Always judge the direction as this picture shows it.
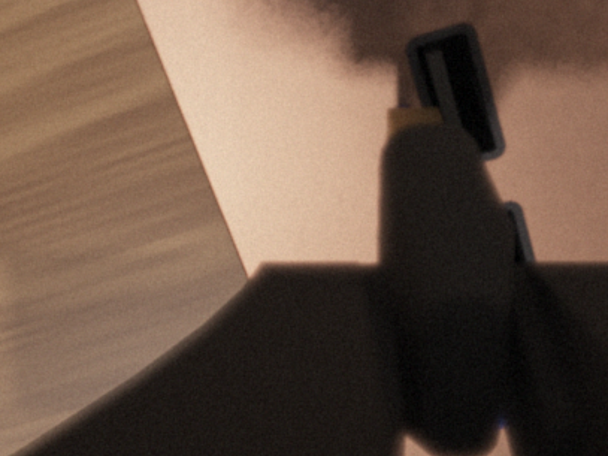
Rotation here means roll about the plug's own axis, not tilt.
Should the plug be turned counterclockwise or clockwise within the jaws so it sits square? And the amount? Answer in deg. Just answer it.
0°
